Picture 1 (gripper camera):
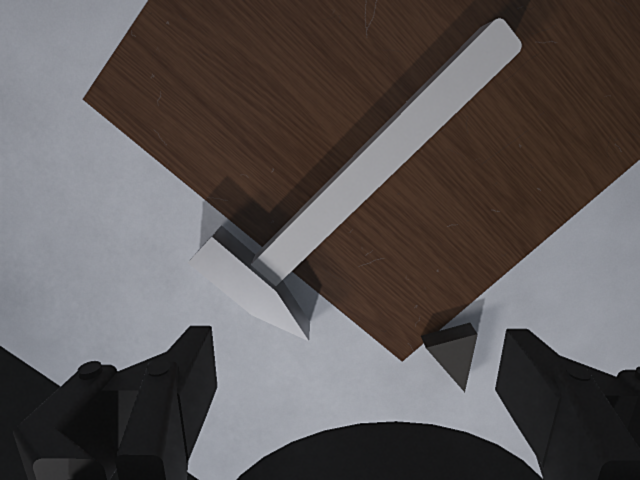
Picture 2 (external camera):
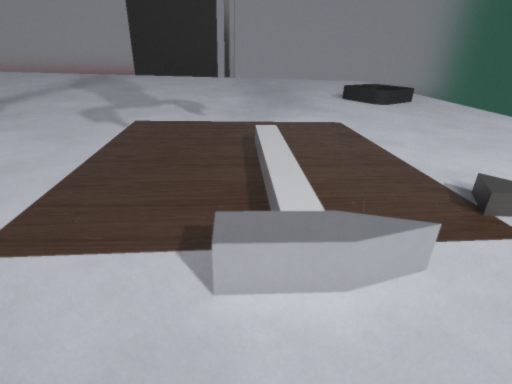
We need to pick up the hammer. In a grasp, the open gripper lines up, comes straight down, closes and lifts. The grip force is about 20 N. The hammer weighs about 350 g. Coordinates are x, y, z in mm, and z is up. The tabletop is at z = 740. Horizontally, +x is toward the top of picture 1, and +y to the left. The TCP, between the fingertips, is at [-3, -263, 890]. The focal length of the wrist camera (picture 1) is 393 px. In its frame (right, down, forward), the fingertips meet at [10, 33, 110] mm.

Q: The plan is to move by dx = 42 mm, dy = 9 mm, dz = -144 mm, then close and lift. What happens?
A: A finger hits the hammer on the way in.

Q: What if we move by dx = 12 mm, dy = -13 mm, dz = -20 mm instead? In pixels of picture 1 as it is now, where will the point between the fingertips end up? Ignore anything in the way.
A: [394, 289]

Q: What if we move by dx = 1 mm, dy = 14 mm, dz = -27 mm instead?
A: [310, 306]
